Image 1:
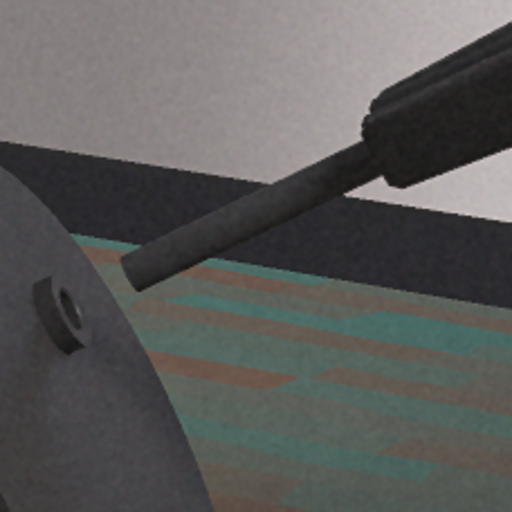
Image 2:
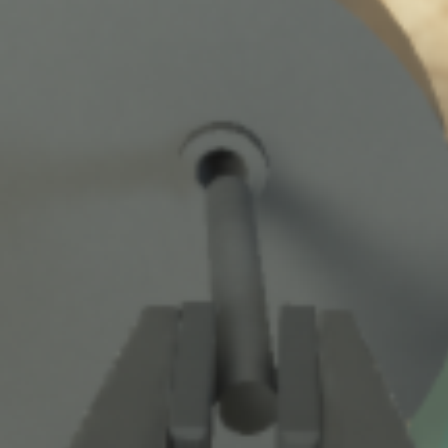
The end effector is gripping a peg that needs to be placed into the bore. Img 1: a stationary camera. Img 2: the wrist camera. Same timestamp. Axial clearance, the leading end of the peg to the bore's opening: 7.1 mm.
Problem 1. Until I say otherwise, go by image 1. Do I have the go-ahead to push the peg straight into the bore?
Not yet. Swing the peg's back end 3° toward the camera, pivoting on its tip. Move the peg 0.8 mm down in the image and 0.7 mm toward the camera. Then slide it straight in.

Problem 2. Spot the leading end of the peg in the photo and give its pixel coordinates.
(130, 274)

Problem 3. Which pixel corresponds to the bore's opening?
(71, 309)

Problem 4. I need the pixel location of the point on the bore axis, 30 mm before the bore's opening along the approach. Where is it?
(330, 190)

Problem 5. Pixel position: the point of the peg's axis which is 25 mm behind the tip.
(348, 169)

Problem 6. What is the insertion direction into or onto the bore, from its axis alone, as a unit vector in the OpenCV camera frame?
[-0.81, 0.44, 0.39]

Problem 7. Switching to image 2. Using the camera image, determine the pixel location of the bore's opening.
(221, 173)

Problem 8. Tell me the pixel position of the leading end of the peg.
(228, 198)

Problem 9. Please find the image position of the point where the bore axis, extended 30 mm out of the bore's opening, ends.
(209, 327)

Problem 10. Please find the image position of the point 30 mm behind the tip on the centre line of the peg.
(244, 365)

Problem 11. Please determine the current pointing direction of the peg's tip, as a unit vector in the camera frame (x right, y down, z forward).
[0.03, -0.47, 0.88]

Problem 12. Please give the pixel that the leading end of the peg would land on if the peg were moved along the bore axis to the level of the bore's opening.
(230, 167)

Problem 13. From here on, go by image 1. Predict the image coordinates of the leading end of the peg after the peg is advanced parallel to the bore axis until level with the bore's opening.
(70, 301)

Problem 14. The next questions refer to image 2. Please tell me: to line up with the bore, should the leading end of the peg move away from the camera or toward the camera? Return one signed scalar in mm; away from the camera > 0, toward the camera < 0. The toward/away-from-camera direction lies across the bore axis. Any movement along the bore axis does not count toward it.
0.7

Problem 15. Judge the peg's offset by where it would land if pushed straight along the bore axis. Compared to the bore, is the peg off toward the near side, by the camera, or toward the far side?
Toward the near side, 0.7 mm.
